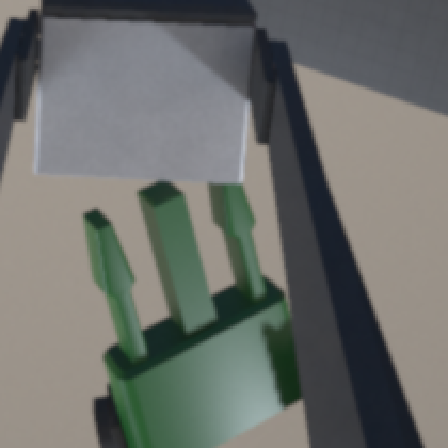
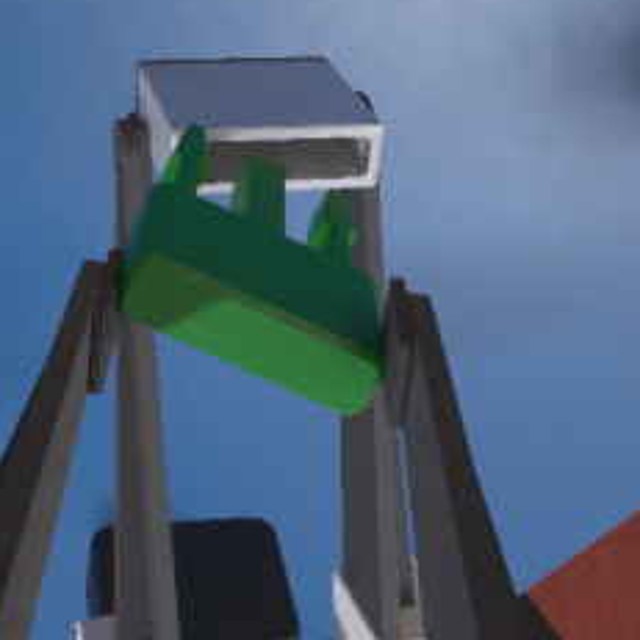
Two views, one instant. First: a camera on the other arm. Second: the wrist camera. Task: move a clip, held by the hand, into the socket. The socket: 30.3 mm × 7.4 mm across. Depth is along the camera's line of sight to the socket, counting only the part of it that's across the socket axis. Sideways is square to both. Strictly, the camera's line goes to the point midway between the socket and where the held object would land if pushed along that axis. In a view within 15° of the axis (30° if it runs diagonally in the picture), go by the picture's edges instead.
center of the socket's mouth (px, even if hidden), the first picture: (135, 164)
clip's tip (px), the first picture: (159, 190)
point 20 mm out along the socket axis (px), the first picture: (128, 273)
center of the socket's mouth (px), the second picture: (278, 160)
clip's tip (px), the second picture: (259, 175)
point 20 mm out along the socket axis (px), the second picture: (317, 222)
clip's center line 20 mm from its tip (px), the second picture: (255, 234)
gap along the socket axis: 4 mm
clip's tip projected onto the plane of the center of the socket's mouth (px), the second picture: (251, 163)
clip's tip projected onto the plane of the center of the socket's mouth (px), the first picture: (161, 167)

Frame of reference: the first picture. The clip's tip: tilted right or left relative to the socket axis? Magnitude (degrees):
17° left

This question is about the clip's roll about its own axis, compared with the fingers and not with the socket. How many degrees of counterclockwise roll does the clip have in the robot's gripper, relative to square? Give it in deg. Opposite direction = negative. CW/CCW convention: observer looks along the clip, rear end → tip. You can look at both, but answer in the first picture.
-21

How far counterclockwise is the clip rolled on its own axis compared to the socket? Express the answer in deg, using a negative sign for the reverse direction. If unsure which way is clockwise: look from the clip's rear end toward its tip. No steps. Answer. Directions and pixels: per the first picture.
-21

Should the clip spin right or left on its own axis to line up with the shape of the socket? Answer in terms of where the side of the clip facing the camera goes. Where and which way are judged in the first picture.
left

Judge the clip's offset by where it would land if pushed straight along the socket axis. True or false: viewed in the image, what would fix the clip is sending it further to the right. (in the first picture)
False

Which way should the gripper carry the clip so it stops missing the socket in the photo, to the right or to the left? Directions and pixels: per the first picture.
It should carry it to the left.
